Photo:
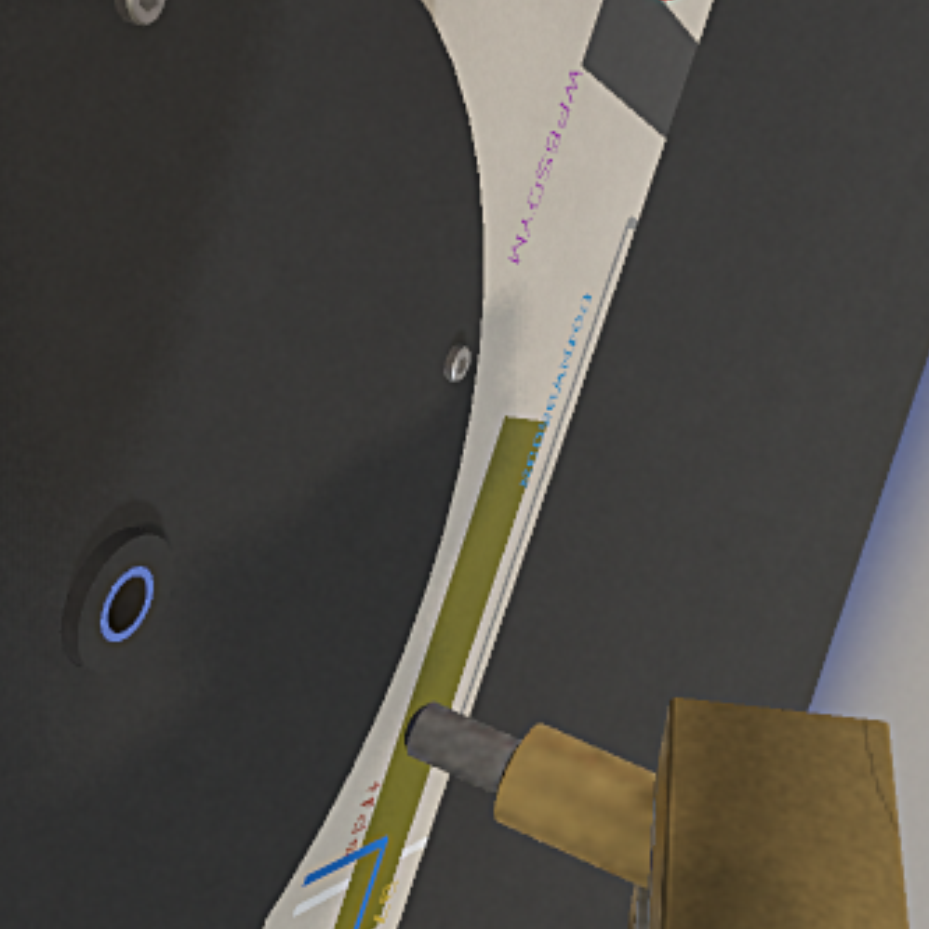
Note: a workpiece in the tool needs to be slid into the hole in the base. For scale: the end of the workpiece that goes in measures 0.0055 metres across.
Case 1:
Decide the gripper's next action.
It's lined up and straight, so push it straight in.
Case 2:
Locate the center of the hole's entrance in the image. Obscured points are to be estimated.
[127, 604]
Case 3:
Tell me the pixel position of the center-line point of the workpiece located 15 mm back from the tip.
[559, 790]
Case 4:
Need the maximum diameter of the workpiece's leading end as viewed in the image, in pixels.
42
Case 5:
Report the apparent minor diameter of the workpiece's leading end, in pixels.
13
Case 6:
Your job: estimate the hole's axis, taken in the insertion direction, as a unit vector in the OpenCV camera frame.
[-0.92, -0.37, 0.15]
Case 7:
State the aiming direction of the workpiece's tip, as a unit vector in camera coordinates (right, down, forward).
[-0.91, -0.38, 0.15]
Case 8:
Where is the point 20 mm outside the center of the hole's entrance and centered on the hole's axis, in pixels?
[310, 681]
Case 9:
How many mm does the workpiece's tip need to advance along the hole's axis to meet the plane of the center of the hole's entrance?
31.1 mm
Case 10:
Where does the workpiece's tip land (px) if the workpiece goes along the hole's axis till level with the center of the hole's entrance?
[126, 604]
